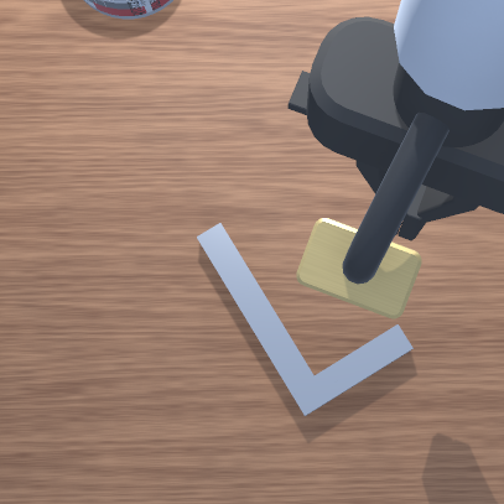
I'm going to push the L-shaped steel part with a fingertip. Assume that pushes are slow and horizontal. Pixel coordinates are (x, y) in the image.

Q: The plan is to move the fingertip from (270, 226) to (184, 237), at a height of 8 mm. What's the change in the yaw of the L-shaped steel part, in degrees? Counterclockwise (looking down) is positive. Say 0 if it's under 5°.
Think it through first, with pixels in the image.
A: In the image, it goes mostly left.
The center of mass is at (294, 333).
The push's line passes above the center of mass.
Pushing left, above the center of mass, turns it counterclockwise.
Answer: 16
